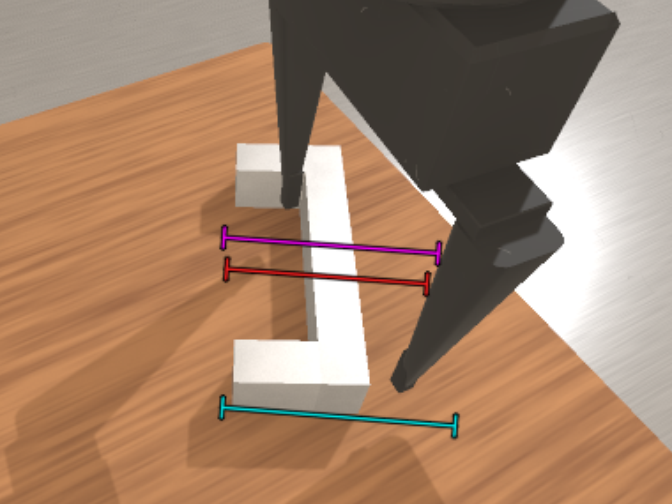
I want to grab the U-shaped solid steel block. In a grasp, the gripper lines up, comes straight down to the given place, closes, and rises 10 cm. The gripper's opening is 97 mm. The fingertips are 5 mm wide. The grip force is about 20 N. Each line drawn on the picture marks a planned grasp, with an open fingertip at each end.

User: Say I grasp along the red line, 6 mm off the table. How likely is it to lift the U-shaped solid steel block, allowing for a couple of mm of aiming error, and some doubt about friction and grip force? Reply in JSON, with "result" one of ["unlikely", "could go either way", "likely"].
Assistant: {"result": "likely"}
